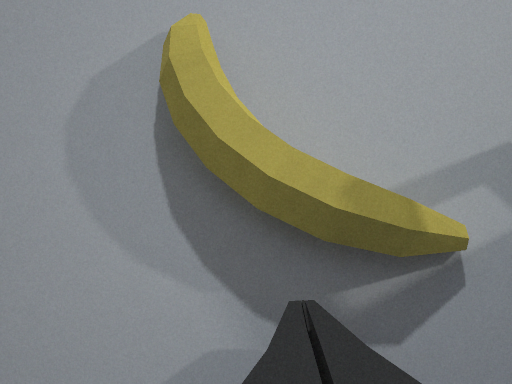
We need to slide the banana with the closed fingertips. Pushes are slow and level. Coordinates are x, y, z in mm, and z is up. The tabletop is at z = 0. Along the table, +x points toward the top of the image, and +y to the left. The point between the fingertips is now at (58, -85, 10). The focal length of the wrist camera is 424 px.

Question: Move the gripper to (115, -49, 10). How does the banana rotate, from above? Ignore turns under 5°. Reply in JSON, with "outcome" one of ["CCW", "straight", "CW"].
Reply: {"outcome": "straight"}

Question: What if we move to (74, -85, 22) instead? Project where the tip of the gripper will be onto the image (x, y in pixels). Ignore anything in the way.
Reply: (300, 244)
